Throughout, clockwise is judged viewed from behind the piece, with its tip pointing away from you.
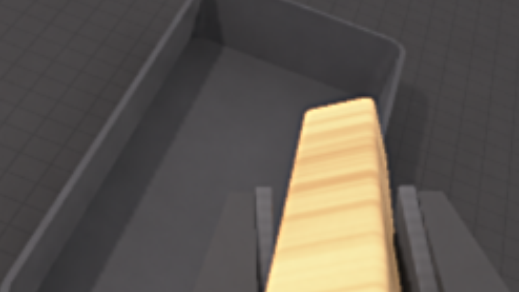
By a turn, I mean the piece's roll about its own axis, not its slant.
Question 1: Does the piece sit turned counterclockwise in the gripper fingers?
yes
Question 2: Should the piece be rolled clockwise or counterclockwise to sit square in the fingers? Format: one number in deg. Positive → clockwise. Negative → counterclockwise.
14
